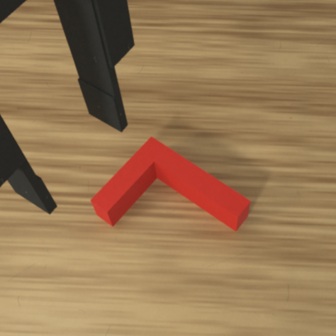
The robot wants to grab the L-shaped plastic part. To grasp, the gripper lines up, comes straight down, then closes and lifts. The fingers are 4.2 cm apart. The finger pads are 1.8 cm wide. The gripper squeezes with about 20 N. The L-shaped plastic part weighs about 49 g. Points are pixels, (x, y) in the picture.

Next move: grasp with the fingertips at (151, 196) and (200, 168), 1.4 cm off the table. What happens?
It's held firmly, and lifts cleanly.
